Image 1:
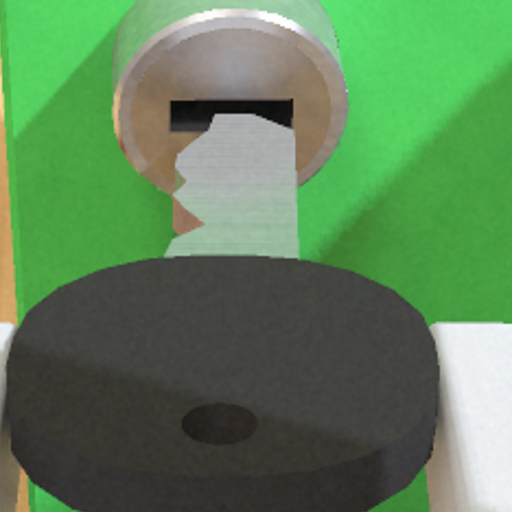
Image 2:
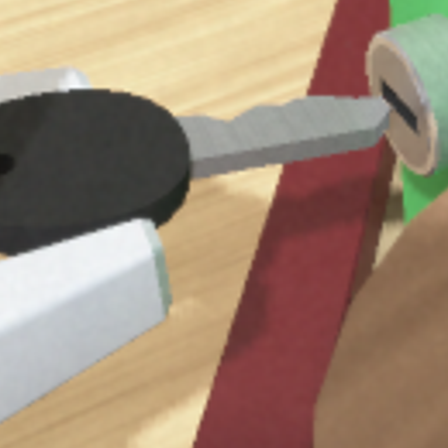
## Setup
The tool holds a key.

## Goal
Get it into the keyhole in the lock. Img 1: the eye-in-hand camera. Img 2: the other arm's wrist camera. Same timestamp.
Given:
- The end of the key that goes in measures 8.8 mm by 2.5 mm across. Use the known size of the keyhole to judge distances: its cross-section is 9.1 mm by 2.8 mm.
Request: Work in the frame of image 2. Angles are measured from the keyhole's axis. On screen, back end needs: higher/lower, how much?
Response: Lower, 11°
